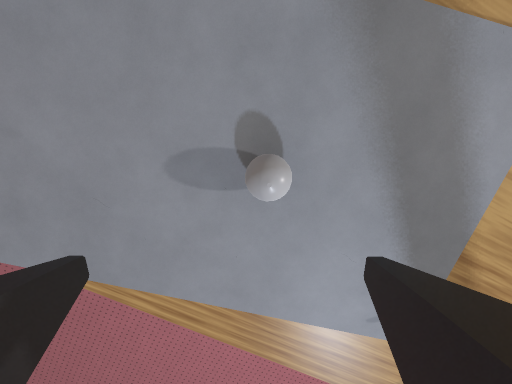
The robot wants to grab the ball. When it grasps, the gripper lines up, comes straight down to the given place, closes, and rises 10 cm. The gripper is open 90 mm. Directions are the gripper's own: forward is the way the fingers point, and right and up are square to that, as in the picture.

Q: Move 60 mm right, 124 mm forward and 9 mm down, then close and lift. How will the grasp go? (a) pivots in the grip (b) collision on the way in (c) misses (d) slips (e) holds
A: b
